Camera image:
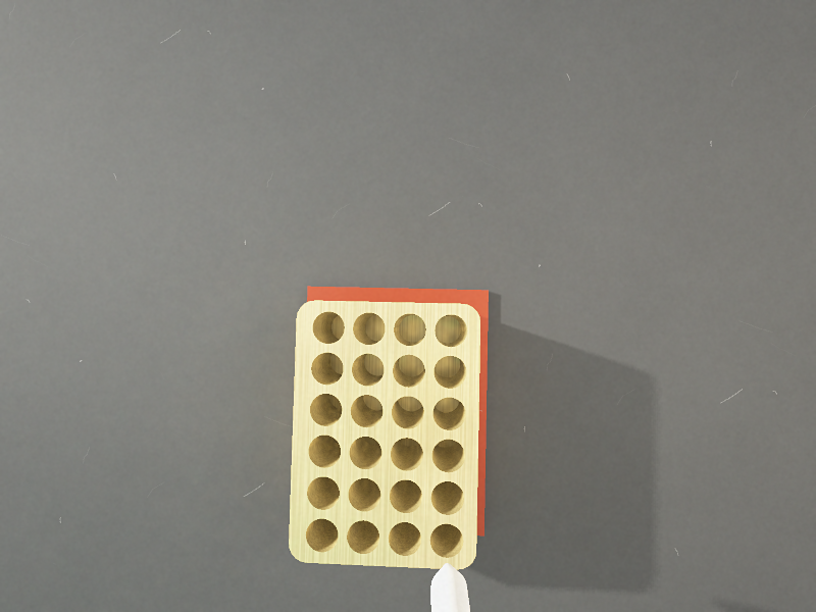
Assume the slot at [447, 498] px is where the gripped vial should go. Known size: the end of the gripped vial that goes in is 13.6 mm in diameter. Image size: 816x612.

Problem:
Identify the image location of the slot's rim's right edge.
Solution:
[464, 496]
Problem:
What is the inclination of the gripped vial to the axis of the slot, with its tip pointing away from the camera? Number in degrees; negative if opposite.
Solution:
0
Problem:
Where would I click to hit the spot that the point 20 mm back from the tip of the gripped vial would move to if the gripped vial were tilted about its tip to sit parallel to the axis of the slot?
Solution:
[450, 601]
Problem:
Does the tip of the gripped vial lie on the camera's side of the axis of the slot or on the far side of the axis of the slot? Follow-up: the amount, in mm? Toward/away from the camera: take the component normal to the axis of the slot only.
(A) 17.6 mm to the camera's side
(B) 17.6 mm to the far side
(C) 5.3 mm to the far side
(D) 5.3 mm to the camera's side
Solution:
B
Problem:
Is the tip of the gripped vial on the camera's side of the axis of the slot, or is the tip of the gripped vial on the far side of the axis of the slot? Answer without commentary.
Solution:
far side
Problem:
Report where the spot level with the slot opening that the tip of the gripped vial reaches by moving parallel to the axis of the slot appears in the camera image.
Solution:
[445, 536]
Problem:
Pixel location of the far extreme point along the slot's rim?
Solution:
[449, 514]
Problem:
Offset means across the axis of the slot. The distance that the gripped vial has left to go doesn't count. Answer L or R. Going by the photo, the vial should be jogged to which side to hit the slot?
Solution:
R
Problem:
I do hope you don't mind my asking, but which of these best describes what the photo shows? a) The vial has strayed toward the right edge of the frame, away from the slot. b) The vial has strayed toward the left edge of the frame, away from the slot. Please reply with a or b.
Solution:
b
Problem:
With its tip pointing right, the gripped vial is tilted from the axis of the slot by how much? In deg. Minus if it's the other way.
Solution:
0
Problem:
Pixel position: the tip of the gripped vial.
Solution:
[447, 567]
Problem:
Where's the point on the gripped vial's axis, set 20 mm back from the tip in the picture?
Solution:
[449, 601]
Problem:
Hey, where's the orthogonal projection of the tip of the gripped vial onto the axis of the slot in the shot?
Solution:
[450, 523]
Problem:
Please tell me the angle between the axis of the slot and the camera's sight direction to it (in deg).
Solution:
23 degrees
